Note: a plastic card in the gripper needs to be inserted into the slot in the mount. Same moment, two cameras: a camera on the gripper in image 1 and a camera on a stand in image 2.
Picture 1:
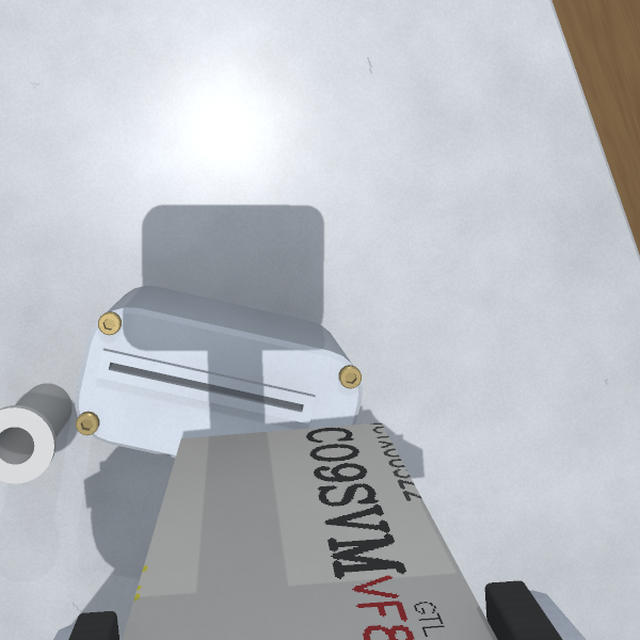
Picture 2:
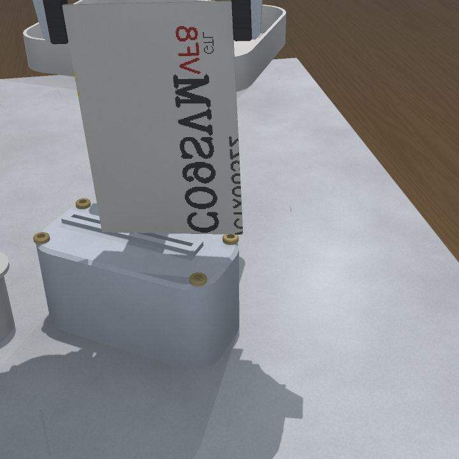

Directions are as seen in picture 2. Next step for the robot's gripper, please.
Swing the plastic card's tail end 2° to the right, pivoting on its leading end. Roll it 18° clockwise, as seen from its tail end. Move the plastic card 16 mm to the left and 16 mm away from the viewer. Then slide it straight in.
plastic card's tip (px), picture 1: (281, 431)
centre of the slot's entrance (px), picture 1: (206, 387)
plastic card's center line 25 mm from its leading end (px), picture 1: (285, 476)
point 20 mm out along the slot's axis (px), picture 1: (203, 413)
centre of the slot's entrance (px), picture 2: (130, 229)
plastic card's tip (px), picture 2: (171, 233)
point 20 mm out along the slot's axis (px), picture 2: (125, 185)
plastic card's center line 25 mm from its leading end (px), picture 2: (165, 174)
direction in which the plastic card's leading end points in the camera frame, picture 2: [0.05, 0.84, 0.54]
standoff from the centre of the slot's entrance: 7 mm
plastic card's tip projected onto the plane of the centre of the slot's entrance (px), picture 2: (172, 248)
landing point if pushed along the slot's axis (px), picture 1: (278, 421)
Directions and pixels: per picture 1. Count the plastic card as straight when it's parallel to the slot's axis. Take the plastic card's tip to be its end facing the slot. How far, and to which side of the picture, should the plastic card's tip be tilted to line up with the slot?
2° to the left
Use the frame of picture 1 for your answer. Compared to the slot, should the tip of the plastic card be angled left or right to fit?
Left.
